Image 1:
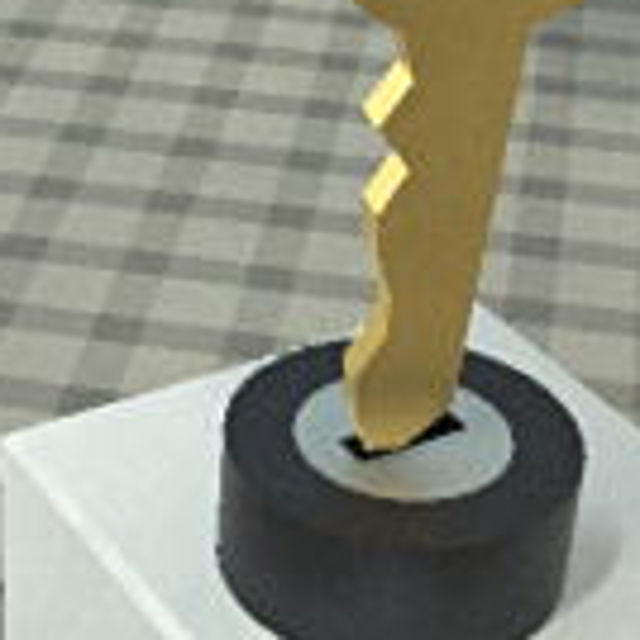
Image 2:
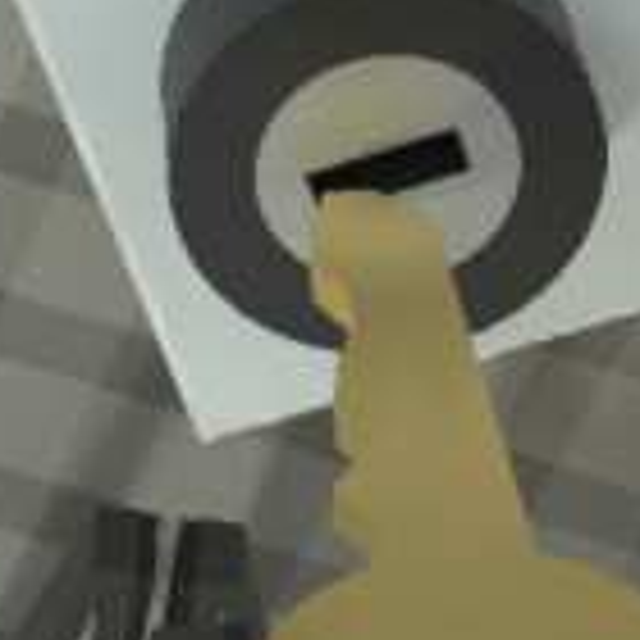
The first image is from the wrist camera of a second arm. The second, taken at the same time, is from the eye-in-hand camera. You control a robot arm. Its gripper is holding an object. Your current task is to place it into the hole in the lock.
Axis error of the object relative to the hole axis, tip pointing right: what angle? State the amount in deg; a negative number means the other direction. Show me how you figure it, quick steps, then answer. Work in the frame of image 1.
Tip at (378, 436)
20 mm back along its center line: (427, 167)
If it were straight, that would be at (406, 161)
The difference has a component of 21.7 px right
At about 17.27 px/mm, that's 21.7 / 17.27 = 1.3 mm
Its tail end leans asin(1.3 / 20) = 4° that way, so its tip points left
Answer: -4

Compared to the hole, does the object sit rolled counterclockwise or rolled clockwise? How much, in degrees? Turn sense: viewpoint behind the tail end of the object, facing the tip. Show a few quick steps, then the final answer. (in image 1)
Across its tip, its midline runs from (360, 437) to (396, 434)
Matched to the hole, that would run from (362, 440) to (394, 431)
So it's rolled about 16° clockwise
Answer: 16° clockwise

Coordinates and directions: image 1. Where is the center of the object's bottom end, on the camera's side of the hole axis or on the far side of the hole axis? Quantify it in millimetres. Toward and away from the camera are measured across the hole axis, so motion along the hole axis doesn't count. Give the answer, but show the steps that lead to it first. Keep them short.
Image 1: tip at (378, 436), hole at (403, 434)
Image 2: tip at (348, 210), hole at (387, 171)
Let g be the gap along the axis, d the offset away from image 1's camera, and s the offset to the right in image 1
s ≈ -1.6 mm
In image 1 it looks -0.3 mm out along the axis: 0.82 g + 0.58 d = -0.3
In image 2 it looks 1.6 mm out along the axis: 0.52 g - 0.73 d + 0.44 s = 1.6
Solving: g = 1.2 mm, d = -2.3 mm
Answer: 2.3 mm to the camera's side

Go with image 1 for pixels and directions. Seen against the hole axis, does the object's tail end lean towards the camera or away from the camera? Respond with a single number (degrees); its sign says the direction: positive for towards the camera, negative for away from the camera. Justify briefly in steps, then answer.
Tip at (378, 436)
20 mm back along its center line: (427, 167)
If it were straight, that would be at (406, 161)
The difference has a component of 3.8 px towards the camera
At about 8.03 px/mm, that's 3.8 / 8.03 = 0.5 mm
Its tail end leans asin(0.5 / 20) = 1° that way, so its tip points away from the camera
Answer: 1
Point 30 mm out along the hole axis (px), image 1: (450, 10)
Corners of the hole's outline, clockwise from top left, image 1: (336, 441), (443, 406), (469, 428), (360, 464)
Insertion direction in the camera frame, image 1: [-0.01, 0.82, 0.57]
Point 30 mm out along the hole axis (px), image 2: (461, 523)
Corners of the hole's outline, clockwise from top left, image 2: (303, 174), (456, 126), (471, 169), (319, 216)
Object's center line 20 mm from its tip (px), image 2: (409, 449)
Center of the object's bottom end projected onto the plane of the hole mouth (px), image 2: (345, 198)
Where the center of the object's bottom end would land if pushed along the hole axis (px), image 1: (376, 452)
